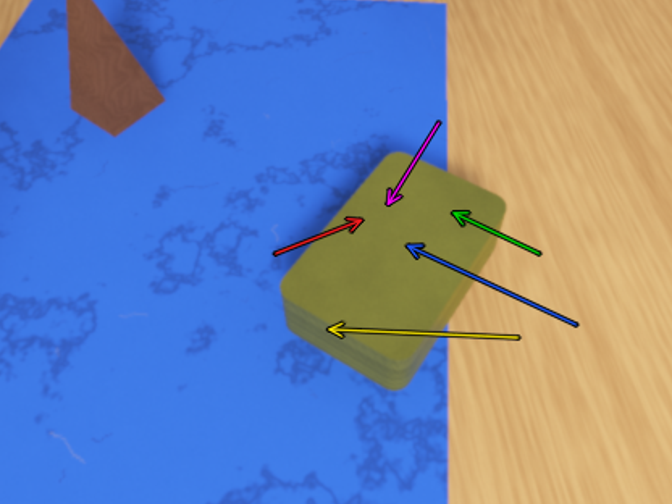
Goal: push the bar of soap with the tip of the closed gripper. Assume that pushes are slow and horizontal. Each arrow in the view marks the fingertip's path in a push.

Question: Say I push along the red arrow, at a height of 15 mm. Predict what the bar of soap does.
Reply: It slides, and turns clockwise by about 15° (seen from above).
